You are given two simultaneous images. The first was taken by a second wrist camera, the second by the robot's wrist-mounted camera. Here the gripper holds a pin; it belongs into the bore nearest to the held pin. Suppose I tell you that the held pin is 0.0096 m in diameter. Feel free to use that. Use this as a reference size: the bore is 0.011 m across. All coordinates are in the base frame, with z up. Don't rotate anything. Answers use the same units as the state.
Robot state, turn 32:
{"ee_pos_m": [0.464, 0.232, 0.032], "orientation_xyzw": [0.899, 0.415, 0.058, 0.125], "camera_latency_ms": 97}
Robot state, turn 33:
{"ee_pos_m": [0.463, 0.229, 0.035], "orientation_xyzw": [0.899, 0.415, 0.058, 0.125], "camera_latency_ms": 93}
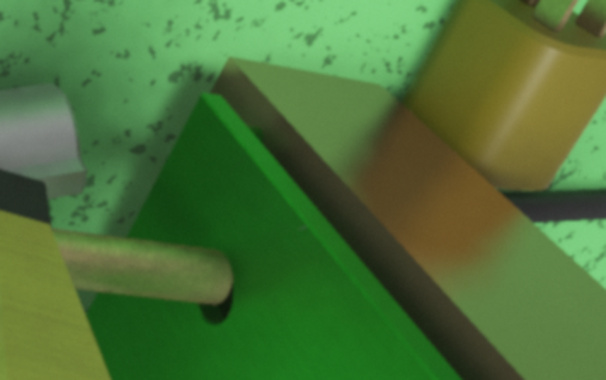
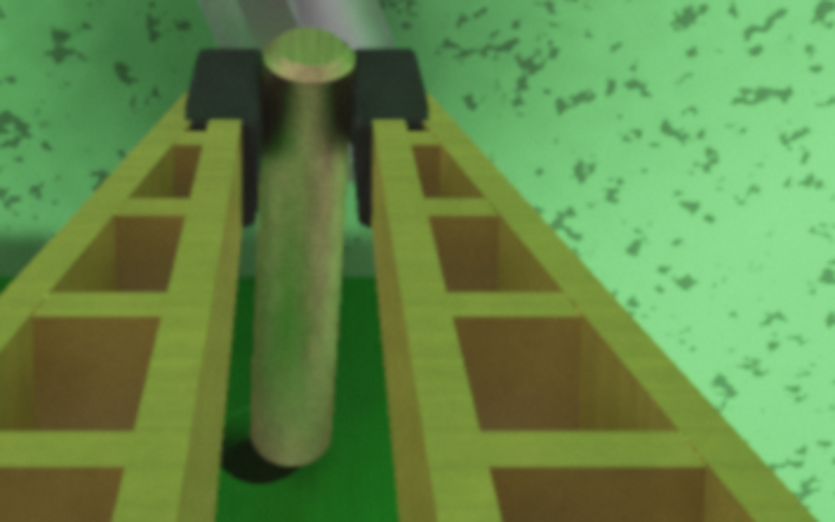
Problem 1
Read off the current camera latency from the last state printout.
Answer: 93 ms
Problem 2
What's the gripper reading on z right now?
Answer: 0.035
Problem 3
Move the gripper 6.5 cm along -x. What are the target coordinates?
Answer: [0.398, 0.229, 0.035]
